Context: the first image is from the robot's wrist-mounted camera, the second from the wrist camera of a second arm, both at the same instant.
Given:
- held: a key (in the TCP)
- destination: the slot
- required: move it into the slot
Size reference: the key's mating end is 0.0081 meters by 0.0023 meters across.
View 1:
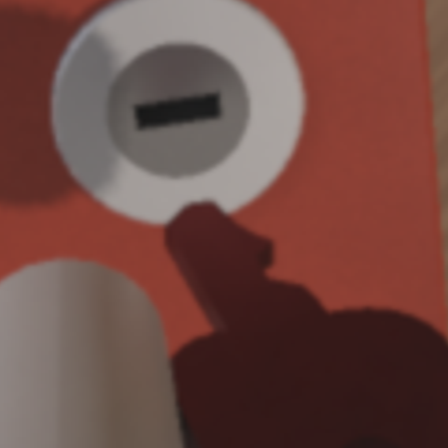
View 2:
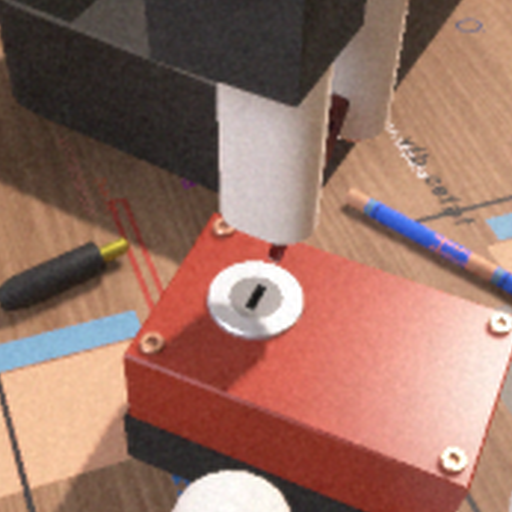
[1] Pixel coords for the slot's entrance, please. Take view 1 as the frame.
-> (177,111)
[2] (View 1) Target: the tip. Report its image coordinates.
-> (199,212)
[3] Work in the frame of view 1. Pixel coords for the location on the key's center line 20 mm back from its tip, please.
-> (280,336)
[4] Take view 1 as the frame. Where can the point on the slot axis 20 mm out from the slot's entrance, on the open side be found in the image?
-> (197,188)
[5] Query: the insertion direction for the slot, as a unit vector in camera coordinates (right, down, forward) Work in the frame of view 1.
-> [0.01, -0.35, 0.94]
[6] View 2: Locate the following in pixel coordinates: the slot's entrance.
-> (256,297)
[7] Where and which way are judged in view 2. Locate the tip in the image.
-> (275,259)
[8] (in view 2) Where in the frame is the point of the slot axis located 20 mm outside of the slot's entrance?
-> (261,242)
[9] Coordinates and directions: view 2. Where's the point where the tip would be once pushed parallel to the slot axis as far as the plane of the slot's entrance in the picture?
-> (270,302)
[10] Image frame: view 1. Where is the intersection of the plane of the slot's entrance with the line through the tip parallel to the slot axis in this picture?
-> (184,149)
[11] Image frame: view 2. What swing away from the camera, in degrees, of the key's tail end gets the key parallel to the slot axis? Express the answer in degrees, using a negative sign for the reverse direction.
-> -9
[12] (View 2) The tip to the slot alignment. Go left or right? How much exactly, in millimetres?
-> 3.8 mm left
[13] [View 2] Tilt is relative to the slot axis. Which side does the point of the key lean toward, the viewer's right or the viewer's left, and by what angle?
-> The viewer's left, 10°
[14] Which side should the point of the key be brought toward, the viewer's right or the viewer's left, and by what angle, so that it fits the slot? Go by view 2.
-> The viewer's right, 10°
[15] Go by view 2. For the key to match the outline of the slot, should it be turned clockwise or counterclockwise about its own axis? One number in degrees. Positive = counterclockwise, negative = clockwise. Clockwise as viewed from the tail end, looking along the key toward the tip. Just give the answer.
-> 5
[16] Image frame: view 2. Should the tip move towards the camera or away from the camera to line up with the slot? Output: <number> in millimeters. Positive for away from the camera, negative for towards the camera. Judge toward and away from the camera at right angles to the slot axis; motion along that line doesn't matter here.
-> 1.2
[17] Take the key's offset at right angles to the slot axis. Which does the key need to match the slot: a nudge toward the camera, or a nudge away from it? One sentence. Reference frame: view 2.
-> It needs a nudge away from the camera.
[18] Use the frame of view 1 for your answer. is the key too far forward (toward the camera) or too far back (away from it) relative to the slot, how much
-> too far back, 4.0 mm
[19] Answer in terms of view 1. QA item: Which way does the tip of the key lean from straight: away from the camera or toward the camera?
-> The tip leans 8° toward the camera.
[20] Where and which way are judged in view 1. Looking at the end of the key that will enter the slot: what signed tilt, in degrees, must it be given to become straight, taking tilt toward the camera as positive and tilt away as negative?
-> -8°
